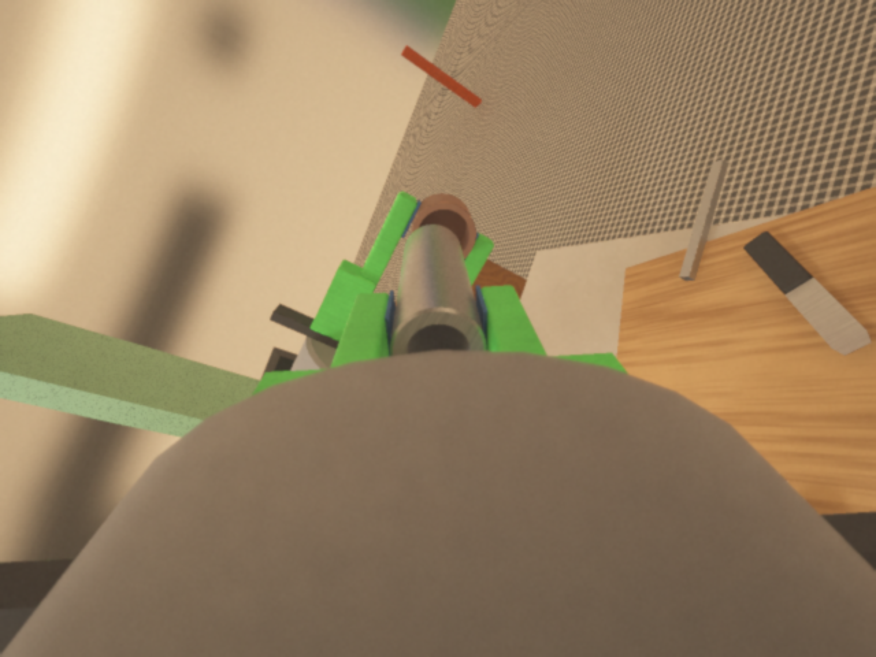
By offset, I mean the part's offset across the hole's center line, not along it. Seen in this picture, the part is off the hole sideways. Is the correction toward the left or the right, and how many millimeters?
Toward the right, 5.7 mm
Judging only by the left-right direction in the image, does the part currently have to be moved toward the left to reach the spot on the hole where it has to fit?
No
